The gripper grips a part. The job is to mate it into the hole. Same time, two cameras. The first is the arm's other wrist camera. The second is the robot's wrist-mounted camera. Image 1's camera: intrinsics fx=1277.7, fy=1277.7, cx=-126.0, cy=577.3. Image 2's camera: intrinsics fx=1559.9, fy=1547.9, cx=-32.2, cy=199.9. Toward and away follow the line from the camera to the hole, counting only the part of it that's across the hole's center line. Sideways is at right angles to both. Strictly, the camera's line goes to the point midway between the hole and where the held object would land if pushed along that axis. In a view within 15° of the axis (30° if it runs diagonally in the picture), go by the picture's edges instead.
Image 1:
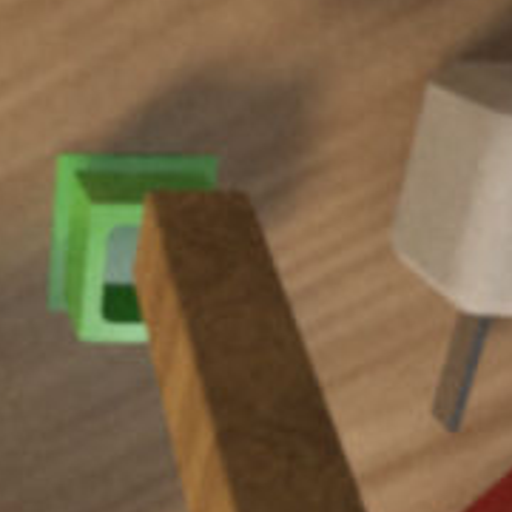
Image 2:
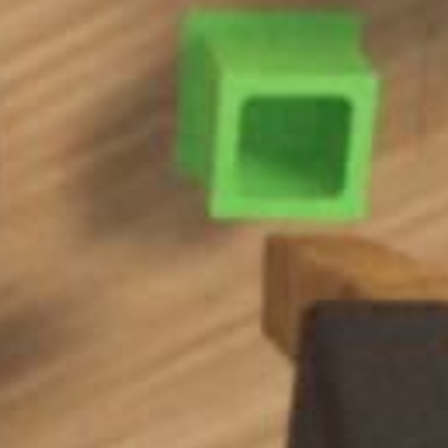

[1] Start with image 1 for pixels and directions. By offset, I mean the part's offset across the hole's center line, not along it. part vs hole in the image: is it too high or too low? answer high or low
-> high
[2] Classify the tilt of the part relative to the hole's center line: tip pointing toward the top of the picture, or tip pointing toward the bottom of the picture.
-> up
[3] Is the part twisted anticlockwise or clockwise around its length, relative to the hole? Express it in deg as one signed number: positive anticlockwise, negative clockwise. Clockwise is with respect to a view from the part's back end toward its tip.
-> 0
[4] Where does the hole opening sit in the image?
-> x=154, y=275
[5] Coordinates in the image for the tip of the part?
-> x=189, y=235
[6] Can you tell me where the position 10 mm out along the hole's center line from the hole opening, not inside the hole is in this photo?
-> x=169, y=300
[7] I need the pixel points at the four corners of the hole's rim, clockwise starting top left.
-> x=108, y=223, x=212, y=224, x=198, y=324, x=98, y=323
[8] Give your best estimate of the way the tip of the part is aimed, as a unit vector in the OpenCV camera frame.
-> [0.00, -0.74, 0.68]
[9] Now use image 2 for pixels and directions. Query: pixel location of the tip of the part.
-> x=315, y=286
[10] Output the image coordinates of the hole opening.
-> x=293, y=147
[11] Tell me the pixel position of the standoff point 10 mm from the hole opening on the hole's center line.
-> x=310, y=180
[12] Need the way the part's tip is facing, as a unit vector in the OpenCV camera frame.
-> [0.02, -0.08, 1.00]
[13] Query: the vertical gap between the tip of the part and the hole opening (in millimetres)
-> 16
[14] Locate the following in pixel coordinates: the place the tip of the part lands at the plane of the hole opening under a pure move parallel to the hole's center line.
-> x=287, y=224
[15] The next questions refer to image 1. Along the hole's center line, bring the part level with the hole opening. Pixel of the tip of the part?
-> x=161, y=198
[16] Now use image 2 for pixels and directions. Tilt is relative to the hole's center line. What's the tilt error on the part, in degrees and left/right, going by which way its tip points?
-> 7° left
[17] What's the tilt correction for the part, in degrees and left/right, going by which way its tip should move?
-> 7° right
